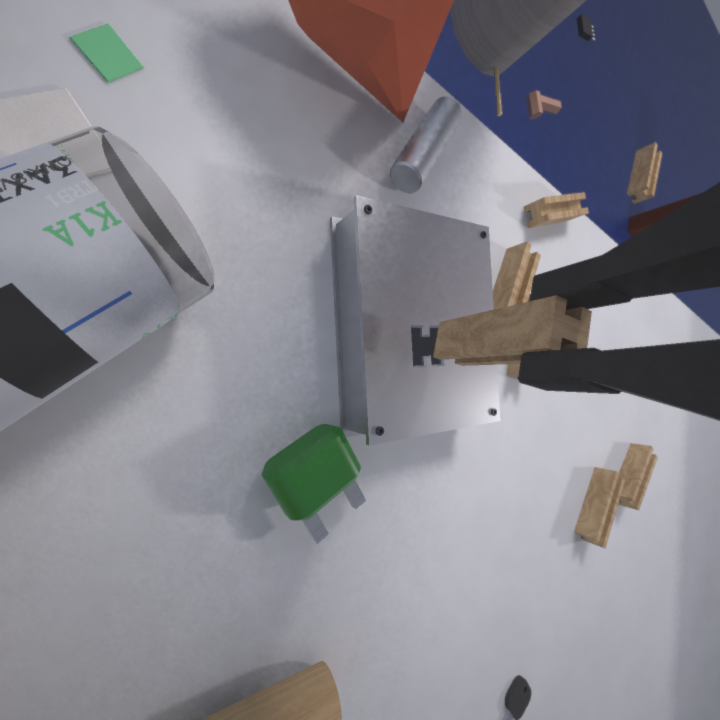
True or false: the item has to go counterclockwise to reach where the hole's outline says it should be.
True.

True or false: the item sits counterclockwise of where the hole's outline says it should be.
False.

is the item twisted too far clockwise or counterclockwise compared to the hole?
clockwise

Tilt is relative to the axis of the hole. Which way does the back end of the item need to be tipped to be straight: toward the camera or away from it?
The back end needs to be tipped away from the camera.
